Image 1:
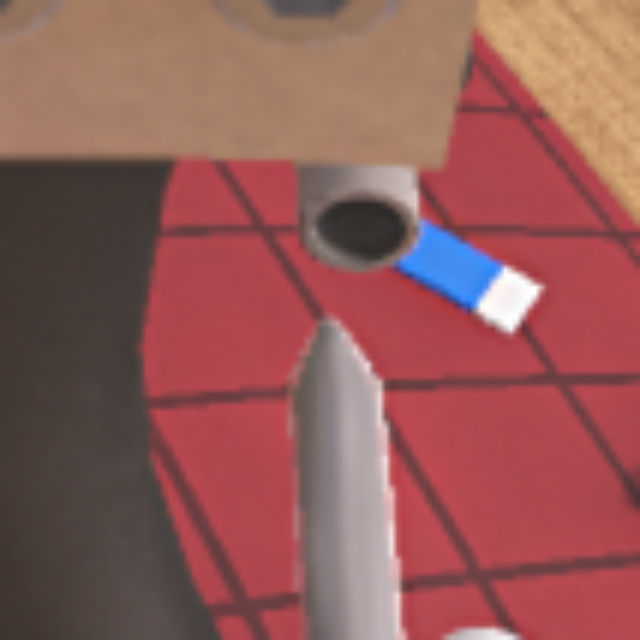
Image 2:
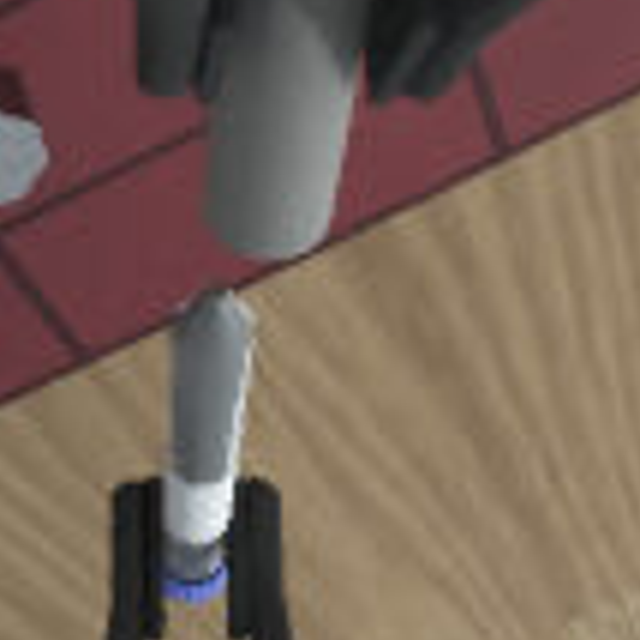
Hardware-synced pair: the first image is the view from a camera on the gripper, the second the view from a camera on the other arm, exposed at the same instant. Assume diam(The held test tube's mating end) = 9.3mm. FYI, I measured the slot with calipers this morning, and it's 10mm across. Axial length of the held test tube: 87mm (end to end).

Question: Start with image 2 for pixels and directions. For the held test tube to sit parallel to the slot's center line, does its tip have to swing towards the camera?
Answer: No
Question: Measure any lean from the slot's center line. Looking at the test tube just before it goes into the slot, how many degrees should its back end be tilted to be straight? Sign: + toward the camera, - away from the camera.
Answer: +5.9°
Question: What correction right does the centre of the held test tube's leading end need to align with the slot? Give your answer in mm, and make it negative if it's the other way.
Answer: 3.9
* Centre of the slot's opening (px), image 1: (359, 231)
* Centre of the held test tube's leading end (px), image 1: (327, 324)
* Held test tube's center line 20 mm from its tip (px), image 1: (340, 483)
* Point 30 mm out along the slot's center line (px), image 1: (376, 436)
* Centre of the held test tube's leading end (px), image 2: (216, 290)
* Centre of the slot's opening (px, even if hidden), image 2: (265, 209)
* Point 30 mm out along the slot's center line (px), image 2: (241, 369)
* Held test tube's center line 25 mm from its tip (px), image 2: (207, 391)
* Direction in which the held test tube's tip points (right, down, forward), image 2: [-0.01, -0.51, -0.86]
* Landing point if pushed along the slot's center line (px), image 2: (225, 207)
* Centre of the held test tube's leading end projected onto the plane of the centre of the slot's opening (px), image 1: (322, 230)
